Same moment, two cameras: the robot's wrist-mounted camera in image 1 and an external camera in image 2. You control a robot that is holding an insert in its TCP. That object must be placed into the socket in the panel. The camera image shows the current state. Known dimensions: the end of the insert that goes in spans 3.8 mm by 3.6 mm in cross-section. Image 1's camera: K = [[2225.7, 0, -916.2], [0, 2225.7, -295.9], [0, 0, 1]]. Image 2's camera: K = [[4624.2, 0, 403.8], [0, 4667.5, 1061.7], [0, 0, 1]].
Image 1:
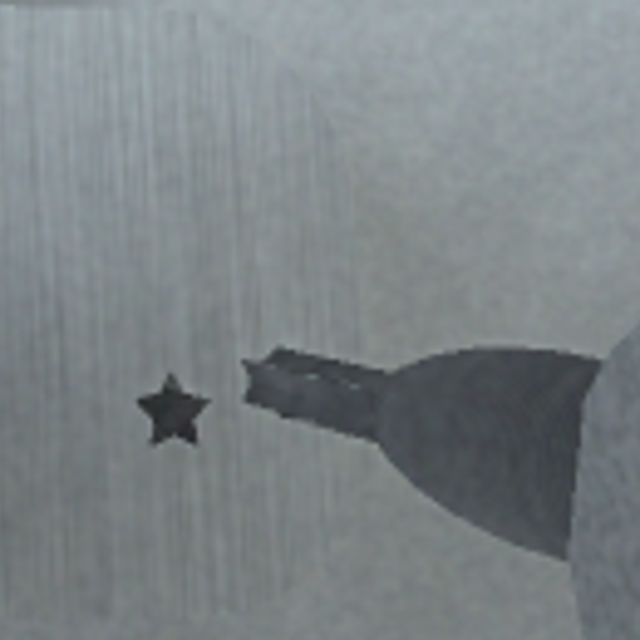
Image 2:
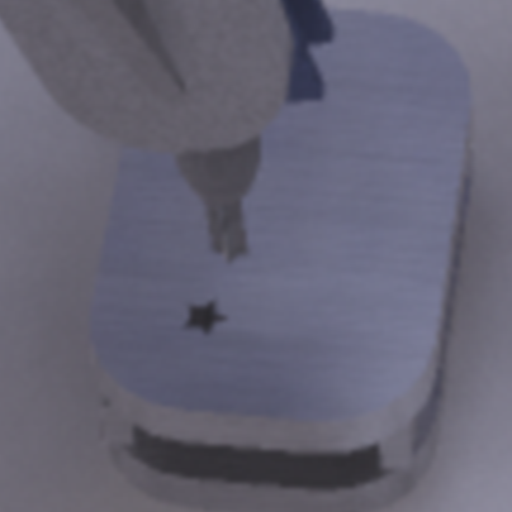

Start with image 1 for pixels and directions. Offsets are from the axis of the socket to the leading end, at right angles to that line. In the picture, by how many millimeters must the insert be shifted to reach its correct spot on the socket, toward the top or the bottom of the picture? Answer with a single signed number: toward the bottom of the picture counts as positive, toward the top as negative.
+3.3 mm

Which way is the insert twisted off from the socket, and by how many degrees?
Clockwise, 20°

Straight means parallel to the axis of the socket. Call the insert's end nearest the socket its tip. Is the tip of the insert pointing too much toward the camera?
Yes

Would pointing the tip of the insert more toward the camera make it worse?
Yes

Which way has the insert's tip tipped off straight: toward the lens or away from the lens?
Toward the lens, by 7°.

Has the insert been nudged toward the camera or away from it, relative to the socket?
Toward it

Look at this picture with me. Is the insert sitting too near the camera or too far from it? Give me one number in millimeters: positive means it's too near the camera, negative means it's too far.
+1.2 mm
